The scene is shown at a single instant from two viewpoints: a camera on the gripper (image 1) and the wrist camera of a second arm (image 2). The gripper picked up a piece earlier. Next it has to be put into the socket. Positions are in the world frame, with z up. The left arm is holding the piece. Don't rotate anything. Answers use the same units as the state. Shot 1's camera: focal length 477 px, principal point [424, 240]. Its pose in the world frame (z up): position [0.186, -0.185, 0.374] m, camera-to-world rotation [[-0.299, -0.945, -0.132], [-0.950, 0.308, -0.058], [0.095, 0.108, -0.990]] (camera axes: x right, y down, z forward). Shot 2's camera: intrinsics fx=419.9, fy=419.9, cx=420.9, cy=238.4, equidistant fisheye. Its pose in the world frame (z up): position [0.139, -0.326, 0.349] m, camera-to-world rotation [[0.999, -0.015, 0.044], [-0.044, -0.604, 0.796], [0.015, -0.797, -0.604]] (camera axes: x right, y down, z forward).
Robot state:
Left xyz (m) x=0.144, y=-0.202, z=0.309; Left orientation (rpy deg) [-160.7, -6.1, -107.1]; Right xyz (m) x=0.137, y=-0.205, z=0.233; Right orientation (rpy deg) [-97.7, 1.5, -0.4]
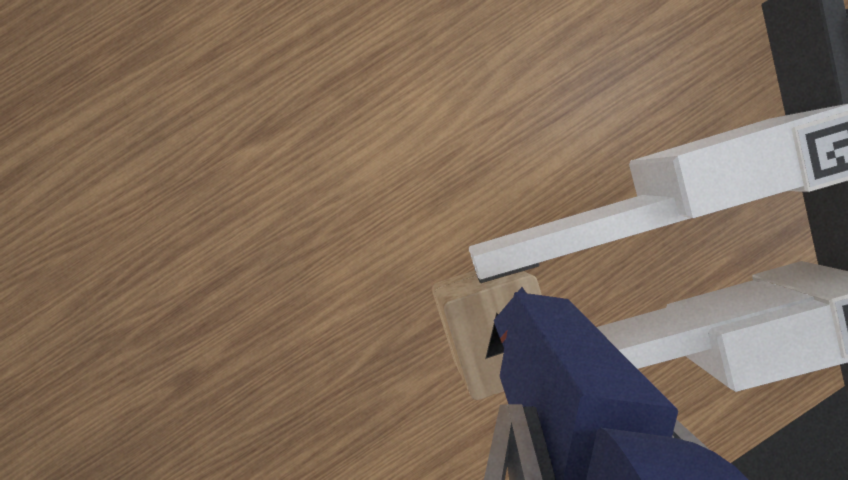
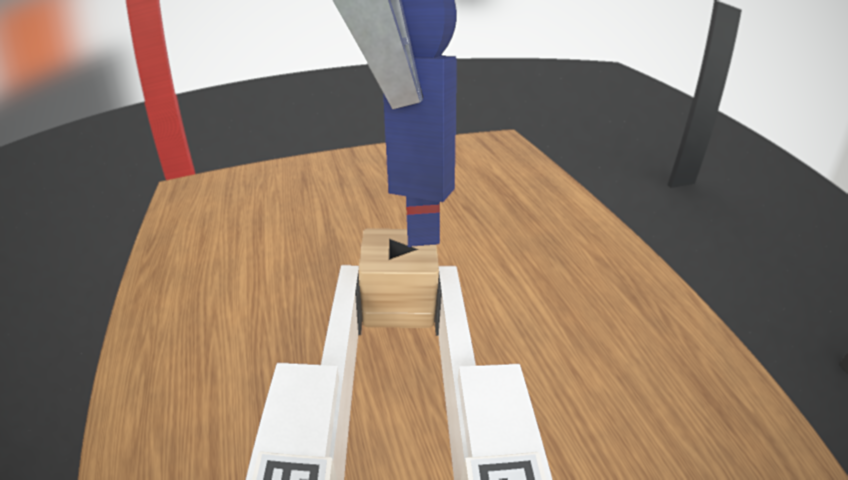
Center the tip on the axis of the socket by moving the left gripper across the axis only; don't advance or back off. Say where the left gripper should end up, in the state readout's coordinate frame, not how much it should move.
x=0.136, y=-0.198, z=0.309
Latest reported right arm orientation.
[-97.7, 1.5, -0.4]
